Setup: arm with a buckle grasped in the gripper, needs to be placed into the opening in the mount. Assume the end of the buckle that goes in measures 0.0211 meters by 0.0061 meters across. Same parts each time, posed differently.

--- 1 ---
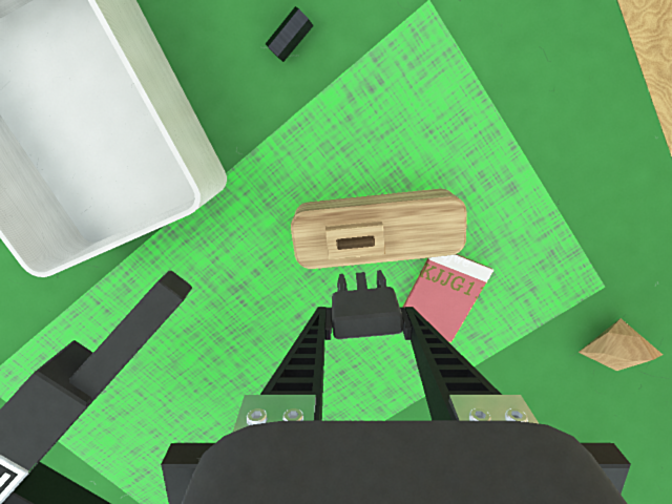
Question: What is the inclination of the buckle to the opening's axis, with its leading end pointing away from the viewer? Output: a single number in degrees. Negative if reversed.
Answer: 0

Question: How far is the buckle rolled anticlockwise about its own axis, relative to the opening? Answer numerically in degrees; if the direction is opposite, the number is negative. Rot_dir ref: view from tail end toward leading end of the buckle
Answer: 0

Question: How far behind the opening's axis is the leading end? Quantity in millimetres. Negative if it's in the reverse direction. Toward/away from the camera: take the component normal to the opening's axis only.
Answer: 0.2

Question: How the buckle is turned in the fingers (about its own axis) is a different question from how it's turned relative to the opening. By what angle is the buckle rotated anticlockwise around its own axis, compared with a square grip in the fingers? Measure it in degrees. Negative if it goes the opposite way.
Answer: 6

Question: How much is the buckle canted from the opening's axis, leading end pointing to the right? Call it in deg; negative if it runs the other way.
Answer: 0

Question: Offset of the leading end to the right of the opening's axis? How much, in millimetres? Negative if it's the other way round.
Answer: 0.0
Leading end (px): [360, 278]

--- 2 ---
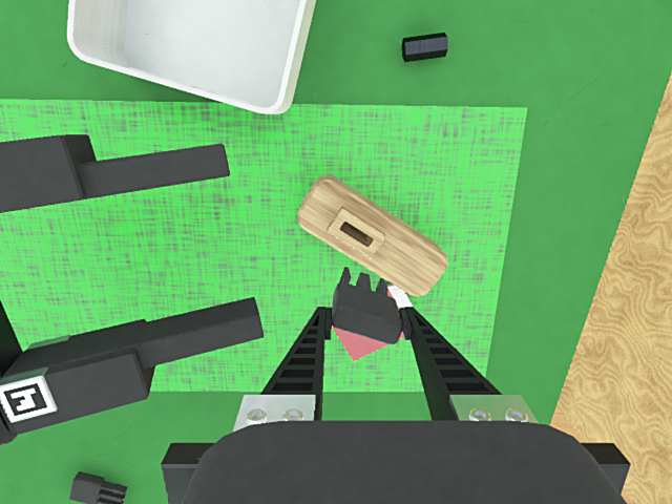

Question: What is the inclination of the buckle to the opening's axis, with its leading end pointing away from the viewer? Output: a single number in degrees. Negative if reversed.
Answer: -1

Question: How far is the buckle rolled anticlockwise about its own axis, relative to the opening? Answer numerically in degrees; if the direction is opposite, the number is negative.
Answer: 14

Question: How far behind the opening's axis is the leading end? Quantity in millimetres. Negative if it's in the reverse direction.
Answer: 0.7

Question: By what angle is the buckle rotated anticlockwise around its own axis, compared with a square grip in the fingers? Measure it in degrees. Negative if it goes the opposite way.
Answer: -19

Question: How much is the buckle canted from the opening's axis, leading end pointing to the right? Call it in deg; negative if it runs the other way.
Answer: 2

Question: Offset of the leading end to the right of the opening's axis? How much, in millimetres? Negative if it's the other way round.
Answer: -2.1
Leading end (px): [362, 278]
